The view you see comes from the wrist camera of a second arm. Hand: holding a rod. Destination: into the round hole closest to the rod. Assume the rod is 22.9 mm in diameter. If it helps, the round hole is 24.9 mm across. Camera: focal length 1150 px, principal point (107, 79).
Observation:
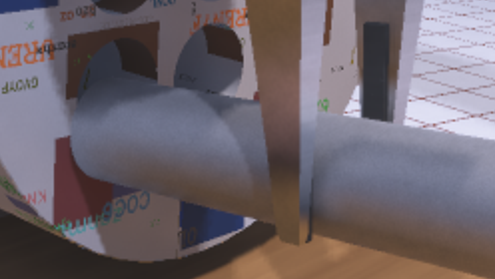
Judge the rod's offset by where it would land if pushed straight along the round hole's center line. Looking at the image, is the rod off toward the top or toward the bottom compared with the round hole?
It's off toward the bottom of the image.

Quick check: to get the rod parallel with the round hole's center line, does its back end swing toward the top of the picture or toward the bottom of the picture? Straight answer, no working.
down
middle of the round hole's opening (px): (118, 92)
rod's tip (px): (108, 128)
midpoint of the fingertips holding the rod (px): (337, 223)
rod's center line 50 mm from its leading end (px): (293, 167)
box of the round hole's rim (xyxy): [76, 37, 157, 146]
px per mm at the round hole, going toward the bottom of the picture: 4.5
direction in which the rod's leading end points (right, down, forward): [-0.71, -0.12, 0.70]
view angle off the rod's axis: 46°
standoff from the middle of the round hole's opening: 1 mm
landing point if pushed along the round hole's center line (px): (104, 127)
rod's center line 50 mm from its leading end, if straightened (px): (286, 192)
